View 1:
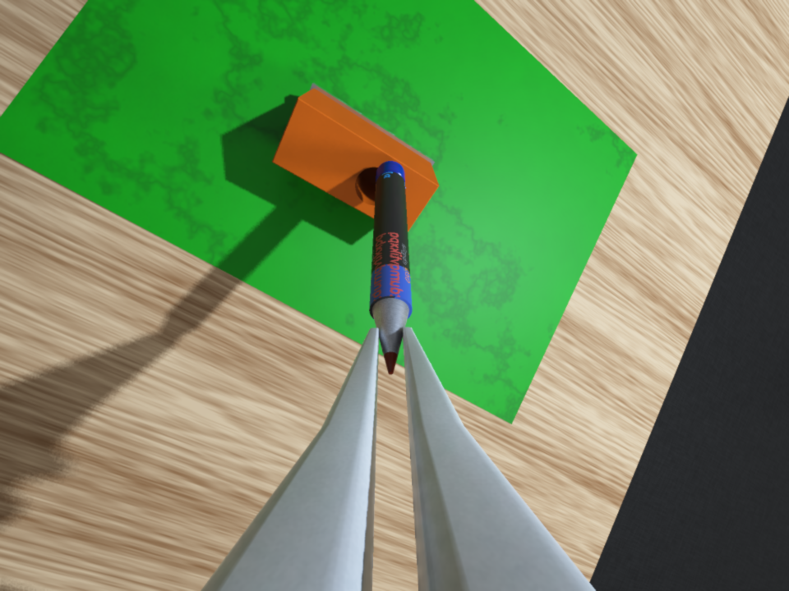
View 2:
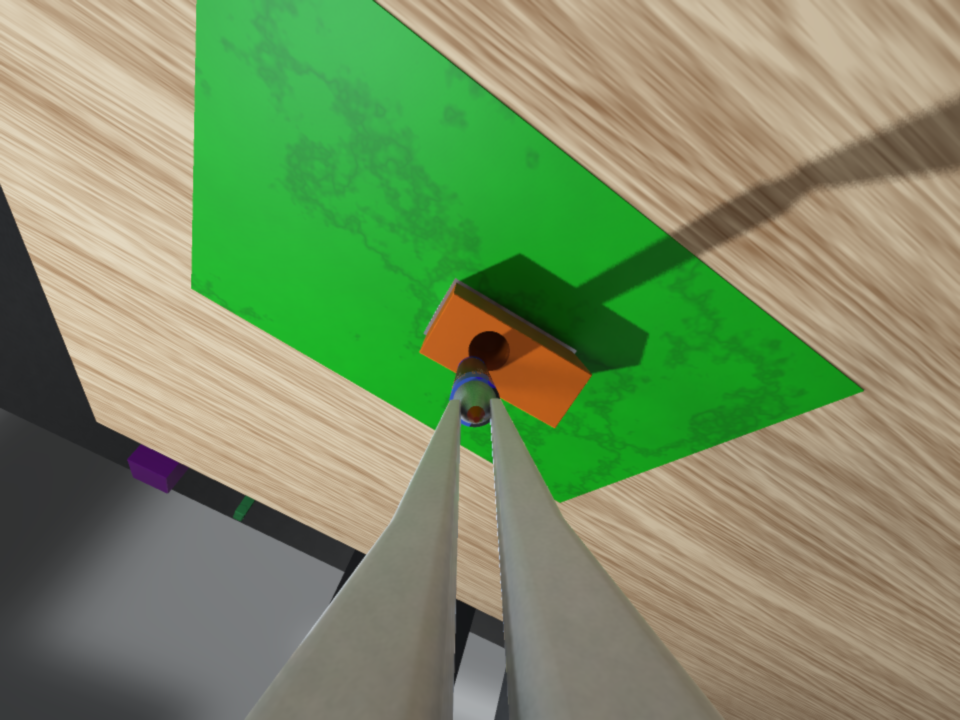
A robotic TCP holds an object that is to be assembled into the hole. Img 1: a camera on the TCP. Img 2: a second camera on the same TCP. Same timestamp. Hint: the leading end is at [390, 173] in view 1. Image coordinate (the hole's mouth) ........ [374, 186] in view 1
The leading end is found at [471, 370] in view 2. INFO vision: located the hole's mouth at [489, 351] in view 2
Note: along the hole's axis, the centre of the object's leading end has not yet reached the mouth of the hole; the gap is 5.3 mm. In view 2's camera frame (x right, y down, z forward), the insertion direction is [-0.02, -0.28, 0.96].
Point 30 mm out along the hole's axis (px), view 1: [372, 206]
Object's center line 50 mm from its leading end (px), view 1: [390, 228]
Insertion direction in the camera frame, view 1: [-0.01, -0.57, 0.82]
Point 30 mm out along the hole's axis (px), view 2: [491, 368]
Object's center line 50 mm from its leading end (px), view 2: [473, 382]
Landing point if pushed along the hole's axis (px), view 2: [471, 367]
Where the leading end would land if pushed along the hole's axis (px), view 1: [390, 170]
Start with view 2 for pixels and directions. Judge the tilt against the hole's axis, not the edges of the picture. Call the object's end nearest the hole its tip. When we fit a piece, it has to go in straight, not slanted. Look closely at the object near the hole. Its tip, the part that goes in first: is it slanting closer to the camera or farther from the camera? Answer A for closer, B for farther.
B
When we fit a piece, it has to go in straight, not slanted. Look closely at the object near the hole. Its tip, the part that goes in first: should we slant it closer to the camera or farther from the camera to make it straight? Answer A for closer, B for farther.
A
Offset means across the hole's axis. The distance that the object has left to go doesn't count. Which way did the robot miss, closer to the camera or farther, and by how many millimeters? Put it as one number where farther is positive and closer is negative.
+8.1 mm
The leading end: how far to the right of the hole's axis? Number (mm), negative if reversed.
-9.6
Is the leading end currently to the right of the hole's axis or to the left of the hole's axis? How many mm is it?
Left, 9.6 mm
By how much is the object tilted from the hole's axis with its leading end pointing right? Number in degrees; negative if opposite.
-1
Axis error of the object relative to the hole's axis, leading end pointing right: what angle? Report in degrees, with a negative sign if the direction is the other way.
-1
